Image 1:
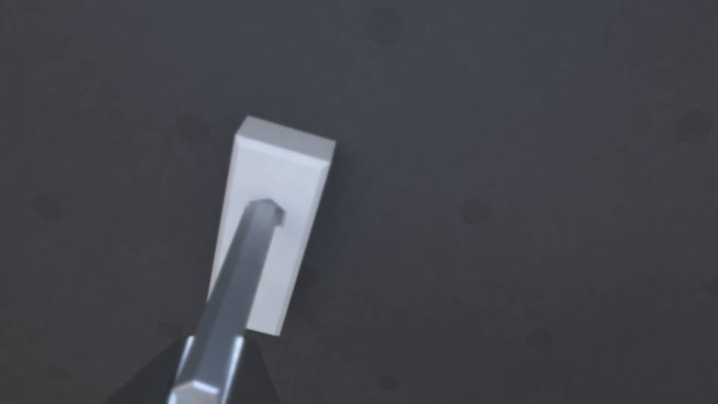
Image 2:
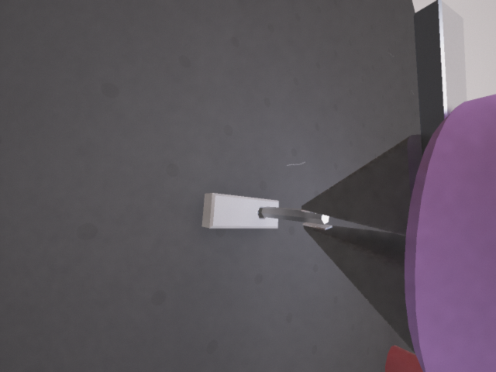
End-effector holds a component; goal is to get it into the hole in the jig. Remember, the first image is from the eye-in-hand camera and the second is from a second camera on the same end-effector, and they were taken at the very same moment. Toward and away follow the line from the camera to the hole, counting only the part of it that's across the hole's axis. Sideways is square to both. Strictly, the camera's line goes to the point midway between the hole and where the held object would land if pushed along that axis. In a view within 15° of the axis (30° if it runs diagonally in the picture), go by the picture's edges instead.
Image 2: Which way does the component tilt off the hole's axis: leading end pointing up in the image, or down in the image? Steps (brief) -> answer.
Leading end at (265, 211)
30 mm back along its center line: (297, 214)
If it were straight, that would be at (298, 213)
The difference has a component of 1.8 px down in the image
At about 1.68 px/mm, that's 1.8 / 1.68 = 1.1 mm
Its back end leans asin(1.1 / 30) = 2° that way, so its leading end points up in the image
Final answer: Up
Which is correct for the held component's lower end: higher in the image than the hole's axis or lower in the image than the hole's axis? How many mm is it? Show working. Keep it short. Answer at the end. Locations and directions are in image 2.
Leading end at (265, 211), hole at (262, 212)
Gap along the axis ≈ 1.1 mm
Pushed straight in, it lands at (264, 211)
Its miss has a component of 1.3 px up in the image
Scale that way ≈ 1.4 px/mm
Offset = 1.3 / 1.4 = 0.9 mm
Final answer: 0.9 mm higher
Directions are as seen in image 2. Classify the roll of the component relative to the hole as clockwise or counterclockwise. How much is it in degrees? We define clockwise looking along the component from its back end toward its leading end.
16° counterclockwise
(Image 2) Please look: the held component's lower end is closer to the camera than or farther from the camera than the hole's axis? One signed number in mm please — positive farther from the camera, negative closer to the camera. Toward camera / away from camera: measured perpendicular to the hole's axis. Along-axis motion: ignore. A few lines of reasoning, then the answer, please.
Image 2: leading end at (265, 211), hole at (262, 212)
Image 1: leading end at (261, 212), hole at (266, 216)
Let g be the gap along the axis, d the offset away from image 2's camera, and s the offset downward in image 2
s ≈ -1.0 mm
In image 2 it looks 1.9 mm out along the axis: 0.66 g + 0.76 d = 1.9
In image 1 it looks -0.4 mm out along the axis: 0.6 g - 0.8 d - 0.11 s = -0.4
Solving: g = 1.2 mm, d = 1.5 mm
Final answer: 1.5
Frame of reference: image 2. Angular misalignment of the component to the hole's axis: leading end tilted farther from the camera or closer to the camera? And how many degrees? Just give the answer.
1° farther
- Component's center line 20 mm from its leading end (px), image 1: (241, 270)
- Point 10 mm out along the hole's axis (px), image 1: (255, 241)
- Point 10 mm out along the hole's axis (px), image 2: (272, 213)
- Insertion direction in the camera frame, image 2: [-0.61, 0.07, 0.79]
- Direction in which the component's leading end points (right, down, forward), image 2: [-0.60, 0.04, 0.80]
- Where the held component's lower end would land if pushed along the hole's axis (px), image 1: (263, 209)
